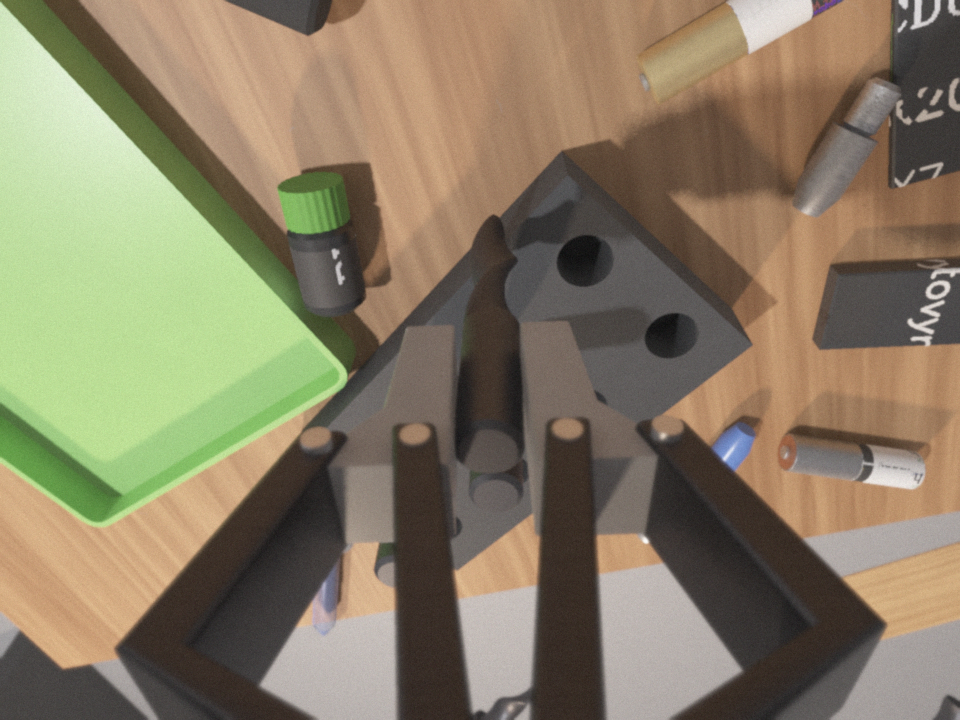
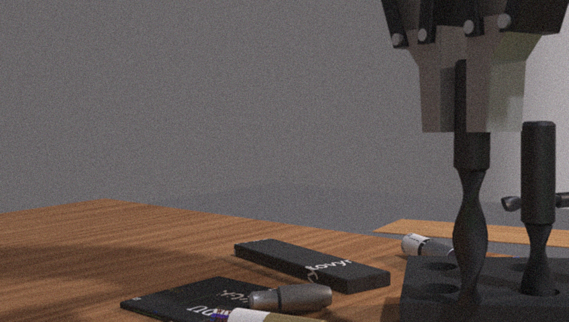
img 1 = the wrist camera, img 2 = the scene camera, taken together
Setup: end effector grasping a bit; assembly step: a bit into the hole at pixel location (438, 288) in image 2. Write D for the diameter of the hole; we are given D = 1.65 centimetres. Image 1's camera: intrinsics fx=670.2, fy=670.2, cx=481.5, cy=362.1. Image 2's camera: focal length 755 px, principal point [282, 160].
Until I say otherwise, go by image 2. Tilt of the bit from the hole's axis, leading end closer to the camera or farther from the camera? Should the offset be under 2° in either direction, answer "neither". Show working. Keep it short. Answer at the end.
If it were straight, the bit would be seen about 74° from end-on
It's seen about 75° from end-on
Its tail end leans 75 - 74 = 1° farther from the camera, so its leading end points closer to the camera
So: neither

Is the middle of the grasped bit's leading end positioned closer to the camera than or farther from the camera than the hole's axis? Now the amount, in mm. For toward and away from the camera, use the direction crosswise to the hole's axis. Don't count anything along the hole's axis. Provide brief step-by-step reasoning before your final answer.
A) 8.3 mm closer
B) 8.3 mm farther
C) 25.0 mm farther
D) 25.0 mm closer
Image 2: leading end at [468, 302], hole at [438, 288]
Image 1: leading end at [494, 235], hole at [585, 261]
Let g be the gap along the axis, d the offset away from image 2's camera, and s the offset to the right in image 2
s ≈ 11.1 mm
In image 2 it looks -4.9 mm out along the axis: 0.97 g + 0.26 d = -4.9
In image 1 it looks -13.3 mm out along the axis: 0.44 g + 0.77 d + 0.47 s = -13.3
Solving: g = 1.6 mm, d = -25.0 mm
So: D

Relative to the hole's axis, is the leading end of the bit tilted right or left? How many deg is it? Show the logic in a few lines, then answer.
Leading end at [468, 302]
50 mm back along its center line: [471, 166]
If it were straight, that would be at [468, 166]
The difference has a component of 3.6 px right
At about 2.86 px/mm, that's 3.6 / 2.86 = 1.3 mm
Its tail end leans asin(1.3 / 50) = 1° that way, so its leading end points left
So: 1° left

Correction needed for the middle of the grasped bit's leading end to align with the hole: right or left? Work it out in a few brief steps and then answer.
Leading end at [468, 302], hole at [438, 288]
Gap along the axis ≈ 1.7 mm
Pushed straight in, it lands at [468, 307]
Its miss has a component of 29.7 px right
Scale that way ≈ 2.67 px/mm
Offset = 29.7 / 2.67 = 11.1 mm
So: left
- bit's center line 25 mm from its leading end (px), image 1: [493, 278]
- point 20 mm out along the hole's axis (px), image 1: [592, 293]
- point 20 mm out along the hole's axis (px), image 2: [438, 239]
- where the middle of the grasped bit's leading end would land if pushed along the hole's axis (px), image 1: [494, 233]
